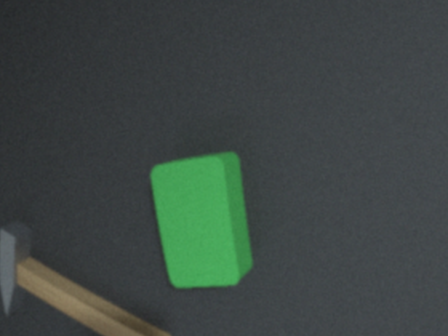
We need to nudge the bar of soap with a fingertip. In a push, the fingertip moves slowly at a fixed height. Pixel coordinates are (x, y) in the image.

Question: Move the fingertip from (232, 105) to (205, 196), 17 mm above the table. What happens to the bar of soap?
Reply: It slides along with almost no turn.

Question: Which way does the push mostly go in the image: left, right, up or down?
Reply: down
